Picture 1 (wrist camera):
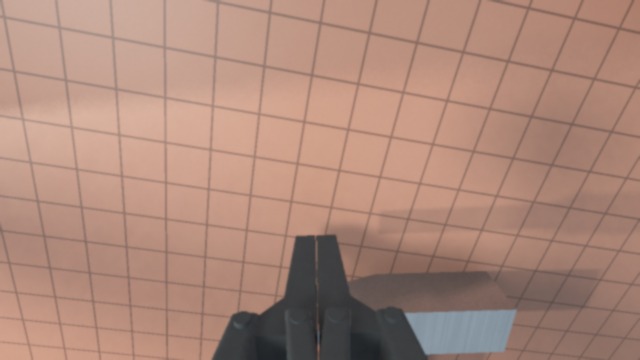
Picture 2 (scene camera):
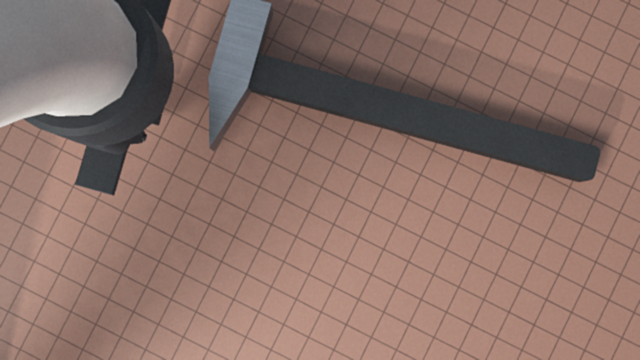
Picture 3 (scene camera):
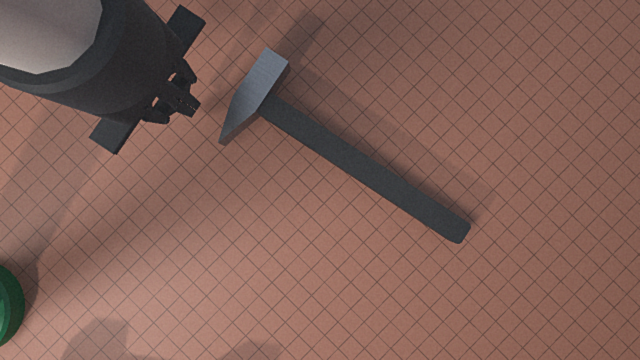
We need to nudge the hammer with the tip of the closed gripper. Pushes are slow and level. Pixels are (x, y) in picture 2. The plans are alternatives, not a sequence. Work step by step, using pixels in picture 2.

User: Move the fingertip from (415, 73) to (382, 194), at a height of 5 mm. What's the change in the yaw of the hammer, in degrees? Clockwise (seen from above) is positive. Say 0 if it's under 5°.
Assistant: Center of mass: (261, 69)
Looking along the push, its line passes 97 mm left of the center of mass.
Pushing on the left turns it clockwise.
Answer: 35

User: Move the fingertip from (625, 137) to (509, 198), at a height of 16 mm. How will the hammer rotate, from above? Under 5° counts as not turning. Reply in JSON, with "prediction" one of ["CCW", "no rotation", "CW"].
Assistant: Center of mass: (261, 69)
Looking along the push, its line passes 147 mm left of the center of mass.
Pushing on the left turns it clockwise.
Answer: {"prediction": "CW"}
